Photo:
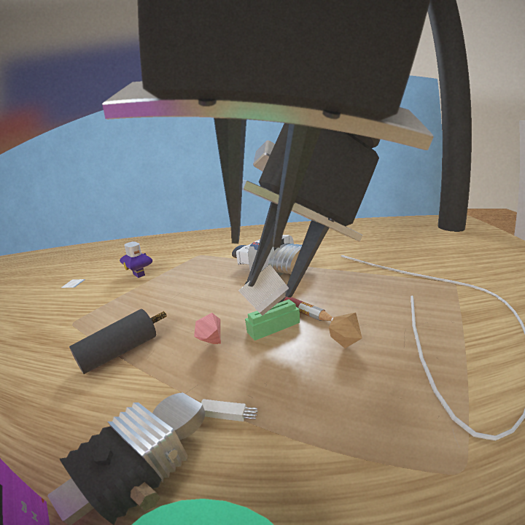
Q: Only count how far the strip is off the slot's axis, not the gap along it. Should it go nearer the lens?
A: No

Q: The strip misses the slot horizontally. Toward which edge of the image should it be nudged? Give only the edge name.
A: left

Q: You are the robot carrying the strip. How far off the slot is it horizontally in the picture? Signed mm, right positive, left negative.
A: +4 mm

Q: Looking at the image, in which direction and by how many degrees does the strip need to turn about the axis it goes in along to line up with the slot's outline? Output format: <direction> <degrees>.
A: counterclockwise 9

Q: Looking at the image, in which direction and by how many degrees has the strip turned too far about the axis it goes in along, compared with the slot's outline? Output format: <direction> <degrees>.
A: clockwise 9

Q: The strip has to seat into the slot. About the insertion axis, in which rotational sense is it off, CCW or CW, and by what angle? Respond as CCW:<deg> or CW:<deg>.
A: CW:9

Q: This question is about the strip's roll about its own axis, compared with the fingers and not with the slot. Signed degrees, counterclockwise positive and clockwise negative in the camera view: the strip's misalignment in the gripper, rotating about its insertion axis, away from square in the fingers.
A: 6°

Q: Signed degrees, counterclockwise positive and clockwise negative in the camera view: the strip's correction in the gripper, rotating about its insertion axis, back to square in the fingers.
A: -6°

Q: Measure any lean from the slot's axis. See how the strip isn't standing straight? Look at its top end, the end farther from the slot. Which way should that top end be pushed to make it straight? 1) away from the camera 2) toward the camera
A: 1

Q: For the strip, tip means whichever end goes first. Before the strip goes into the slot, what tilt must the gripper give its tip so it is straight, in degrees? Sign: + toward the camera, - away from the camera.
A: +16°

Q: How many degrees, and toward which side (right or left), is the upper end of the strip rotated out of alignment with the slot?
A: 27° to the left

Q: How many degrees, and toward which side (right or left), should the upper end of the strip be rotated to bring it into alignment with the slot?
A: 27° to the right

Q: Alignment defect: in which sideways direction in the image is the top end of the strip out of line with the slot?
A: Left
